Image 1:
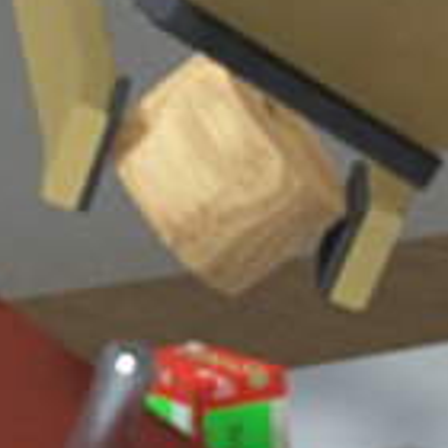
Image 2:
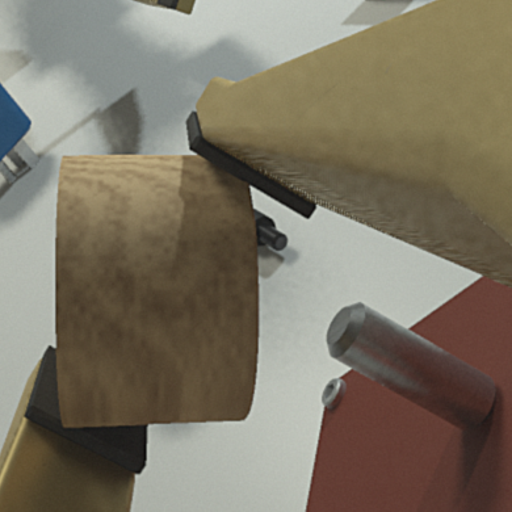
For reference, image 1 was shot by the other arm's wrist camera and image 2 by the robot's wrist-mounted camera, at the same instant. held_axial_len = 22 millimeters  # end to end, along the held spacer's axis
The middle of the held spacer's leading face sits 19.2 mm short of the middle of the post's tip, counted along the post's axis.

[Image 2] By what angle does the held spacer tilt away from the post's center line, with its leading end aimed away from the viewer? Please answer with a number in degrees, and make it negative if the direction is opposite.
-5.7
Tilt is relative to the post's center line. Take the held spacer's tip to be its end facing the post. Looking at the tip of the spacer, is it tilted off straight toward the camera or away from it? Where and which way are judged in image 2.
Toward
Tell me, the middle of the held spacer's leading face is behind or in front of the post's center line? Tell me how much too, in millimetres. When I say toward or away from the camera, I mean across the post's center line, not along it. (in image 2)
in front, 12.4 mm
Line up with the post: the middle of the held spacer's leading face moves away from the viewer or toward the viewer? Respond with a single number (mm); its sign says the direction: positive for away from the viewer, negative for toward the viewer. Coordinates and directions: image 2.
12.4
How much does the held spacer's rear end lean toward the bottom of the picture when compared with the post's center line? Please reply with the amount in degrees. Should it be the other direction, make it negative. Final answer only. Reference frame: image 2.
30.3
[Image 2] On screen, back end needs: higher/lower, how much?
Higher, 30.3°
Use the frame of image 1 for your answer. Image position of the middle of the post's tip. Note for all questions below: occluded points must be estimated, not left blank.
x=135, y=351
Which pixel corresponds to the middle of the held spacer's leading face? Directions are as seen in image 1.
x=174, y=209
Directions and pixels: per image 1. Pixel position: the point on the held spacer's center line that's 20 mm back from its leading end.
x=275, y=131
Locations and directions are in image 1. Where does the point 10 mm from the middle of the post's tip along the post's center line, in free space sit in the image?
x=157, y=296
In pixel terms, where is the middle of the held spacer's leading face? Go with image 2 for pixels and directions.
x=238, y=285
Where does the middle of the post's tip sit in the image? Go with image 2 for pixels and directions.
x=338, y=325
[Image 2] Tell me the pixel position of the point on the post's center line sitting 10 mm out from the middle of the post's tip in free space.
x=280, y=292
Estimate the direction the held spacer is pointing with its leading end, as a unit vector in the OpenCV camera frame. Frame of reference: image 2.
[0.99, -0.01, 0.10]
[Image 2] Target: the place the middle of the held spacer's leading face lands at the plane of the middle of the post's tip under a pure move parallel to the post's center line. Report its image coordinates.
x=363, y=355
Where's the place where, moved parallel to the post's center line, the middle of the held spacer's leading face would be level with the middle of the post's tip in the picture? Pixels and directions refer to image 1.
x=134, y=312
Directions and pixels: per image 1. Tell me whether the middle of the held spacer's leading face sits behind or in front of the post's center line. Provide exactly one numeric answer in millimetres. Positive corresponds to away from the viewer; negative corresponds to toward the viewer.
12.4
